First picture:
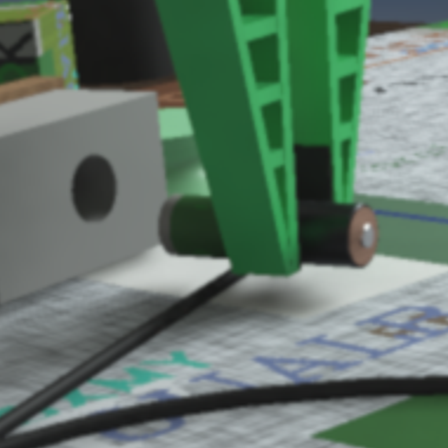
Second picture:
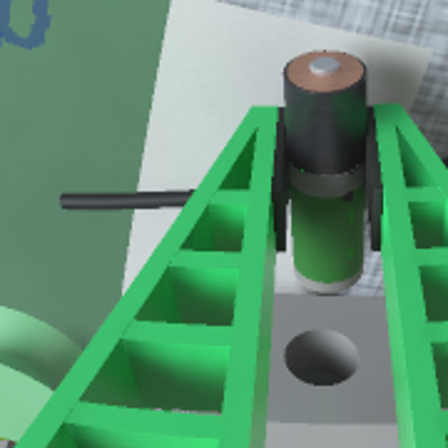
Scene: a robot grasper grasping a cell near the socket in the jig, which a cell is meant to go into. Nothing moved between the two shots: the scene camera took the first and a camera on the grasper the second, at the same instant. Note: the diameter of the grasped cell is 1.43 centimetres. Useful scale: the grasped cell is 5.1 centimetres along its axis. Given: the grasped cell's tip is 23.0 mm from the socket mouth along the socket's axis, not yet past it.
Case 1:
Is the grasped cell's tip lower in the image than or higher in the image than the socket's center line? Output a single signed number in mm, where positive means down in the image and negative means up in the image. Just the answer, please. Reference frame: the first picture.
7.0
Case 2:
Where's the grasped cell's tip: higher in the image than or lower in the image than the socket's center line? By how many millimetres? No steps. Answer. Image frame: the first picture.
lower, 7.0 mm
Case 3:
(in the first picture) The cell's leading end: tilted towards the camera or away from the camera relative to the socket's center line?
towards
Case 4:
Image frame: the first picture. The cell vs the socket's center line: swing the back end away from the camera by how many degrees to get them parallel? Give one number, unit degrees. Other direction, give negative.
-5
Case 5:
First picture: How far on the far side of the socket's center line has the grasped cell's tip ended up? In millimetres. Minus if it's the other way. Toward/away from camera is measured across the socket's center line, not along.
2.0
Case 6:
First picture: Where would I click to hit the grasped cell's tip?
[174, 225]
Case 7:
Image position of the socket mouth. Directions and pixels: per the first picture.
[94, 189]
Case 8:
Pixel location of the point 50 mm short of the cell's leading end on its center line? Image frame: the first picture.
[363, 236]
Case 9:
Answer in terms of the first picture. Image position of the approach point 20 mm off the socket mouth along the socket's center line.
[160, 193]
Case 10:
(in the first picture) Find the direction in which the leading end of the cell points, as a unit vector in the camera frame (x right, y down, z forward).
[-0.87, -0.11, 0.49]
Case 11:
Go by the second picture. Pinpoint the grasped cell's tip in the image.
[328, 268]
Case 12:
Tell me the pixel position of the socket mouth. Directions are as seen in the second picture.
[321, 357]
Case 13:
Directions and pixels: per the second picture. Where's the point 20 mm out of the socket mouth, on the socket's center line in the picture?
[329, 303]
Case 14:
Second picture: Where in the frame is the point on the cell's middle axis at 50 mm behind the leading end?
[325, 69]
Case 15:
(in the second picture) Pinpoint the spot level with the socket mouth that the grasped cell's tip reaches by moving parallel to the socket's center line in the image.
[320, 332]
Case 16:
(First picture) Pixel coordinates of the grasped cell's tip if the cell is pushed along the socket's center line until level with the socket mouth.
[98, 219]
